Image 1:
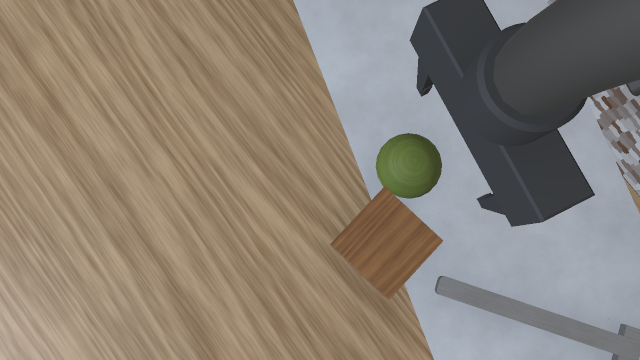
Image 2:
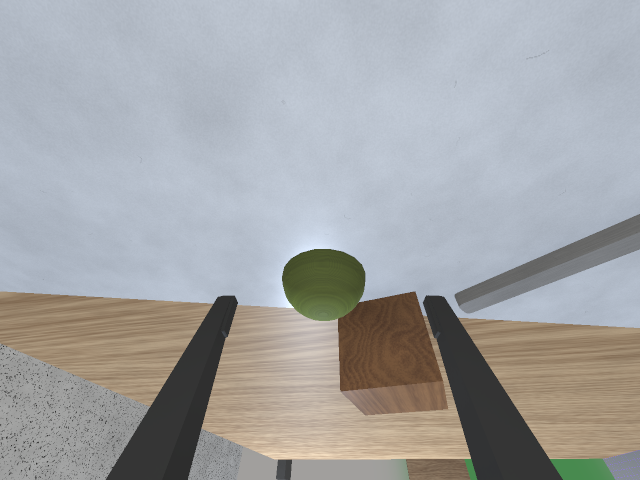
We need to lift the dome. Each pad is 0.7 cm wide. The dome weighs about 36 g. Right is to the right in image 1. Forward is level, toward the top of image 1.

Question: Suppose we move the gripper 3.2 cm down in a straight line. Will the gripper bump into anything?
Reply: No
